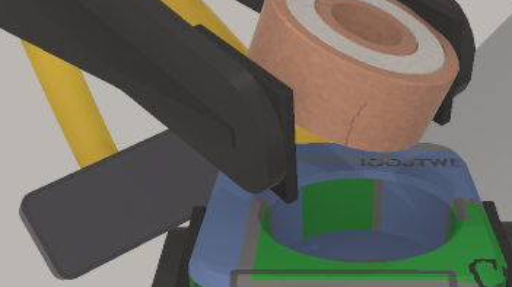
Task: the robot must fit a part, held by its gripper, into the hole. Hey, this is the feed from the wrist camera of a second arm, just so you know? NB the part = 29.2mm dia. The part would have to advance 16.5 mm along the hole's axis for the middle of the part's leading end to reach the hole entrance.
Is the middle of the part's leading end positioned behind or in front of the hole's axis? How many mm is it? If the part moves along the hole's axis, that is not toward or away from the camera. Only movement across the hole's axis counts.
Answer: behind, 7.1 mm

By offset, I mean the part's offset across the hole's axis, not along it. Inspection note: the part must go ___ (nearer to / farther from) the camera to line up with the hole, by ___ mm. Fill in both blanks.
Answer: Nearer to, 7.1 mm

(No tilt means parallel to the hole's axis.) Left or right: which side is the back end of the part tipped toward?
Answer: Right

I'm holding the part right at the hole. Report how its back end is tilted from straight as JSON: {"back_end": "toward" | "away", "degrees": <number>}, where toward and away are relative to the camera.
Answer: {"back_end": "toward", "degrees": 10}

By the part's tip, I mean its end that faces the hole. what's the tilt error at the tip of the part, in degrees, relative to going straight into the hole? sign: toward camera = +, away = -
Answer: -10°

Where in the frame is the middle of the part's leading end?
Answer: x=337, y=91

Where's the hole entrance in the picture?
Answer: x=360, y=211

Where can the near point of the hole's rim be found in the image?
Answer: x=361, y=259

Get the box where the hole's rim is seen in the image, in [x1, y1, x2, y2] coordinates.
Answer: [265, 172, 457, 258]

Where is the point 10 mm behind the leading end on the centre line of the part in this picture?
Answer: x=363, y=31

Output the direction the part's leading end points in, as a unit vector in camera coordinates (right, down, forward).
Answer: [-0.34, 0.68, 0.66]

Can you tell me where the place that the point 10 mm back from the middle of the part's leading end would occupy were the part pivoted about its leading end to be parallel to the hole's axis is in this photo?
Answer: x=338, y=23

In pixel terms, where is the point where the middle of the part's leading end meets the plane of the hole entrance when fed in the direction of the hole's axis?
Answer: x=336, y=191
